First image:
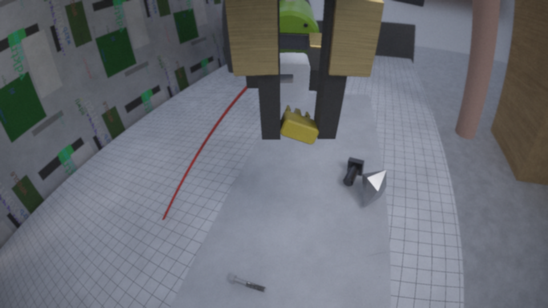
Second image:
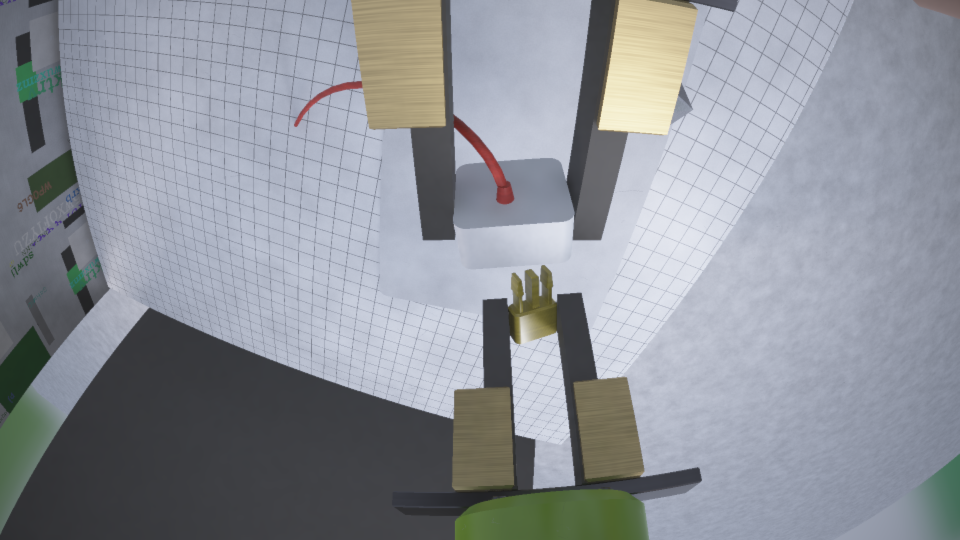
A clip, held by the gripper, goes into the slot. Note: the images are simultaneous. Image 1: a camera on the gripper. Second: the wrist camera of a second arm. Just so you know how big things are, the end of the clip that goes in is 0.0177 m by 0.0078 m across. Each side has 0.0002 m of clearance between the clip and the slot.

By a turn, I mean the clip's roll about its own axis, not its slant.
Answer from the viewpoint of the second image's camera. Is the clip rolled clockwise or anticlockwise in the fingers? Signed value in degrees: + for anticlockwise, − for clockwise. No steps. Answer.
20
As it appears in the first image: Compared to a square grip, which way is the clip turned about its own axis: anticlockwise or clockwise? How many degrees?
Clockwise, 20°
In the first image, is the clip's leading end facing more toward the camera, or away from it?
Away
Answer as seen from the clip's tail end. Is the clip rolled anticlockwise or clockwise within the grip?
Clockwise
